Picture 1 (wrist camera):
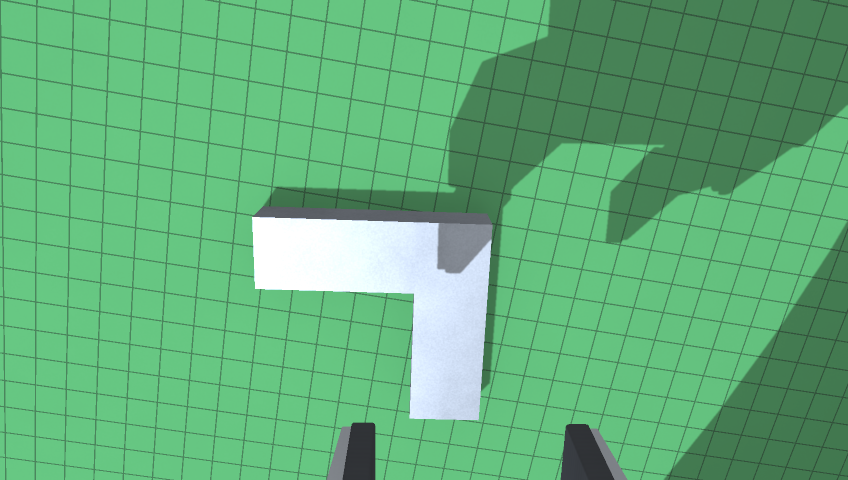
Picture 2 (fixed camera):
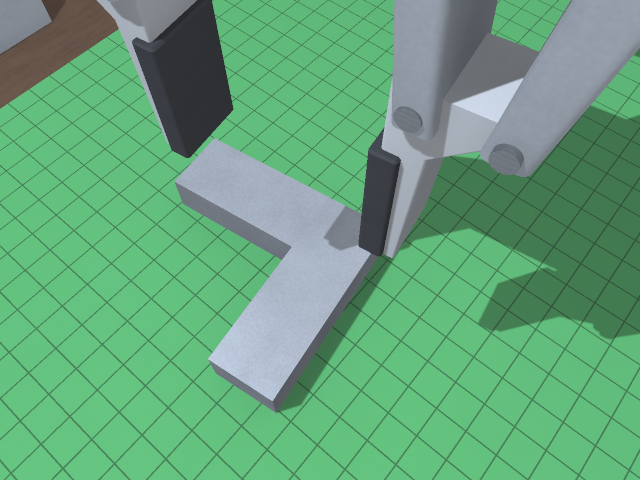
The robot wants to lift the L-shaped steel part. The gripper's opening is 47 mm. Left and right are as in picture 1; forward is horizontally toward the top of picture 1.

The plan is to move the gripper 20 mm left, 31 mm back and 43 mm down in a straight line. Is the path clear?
Yes.
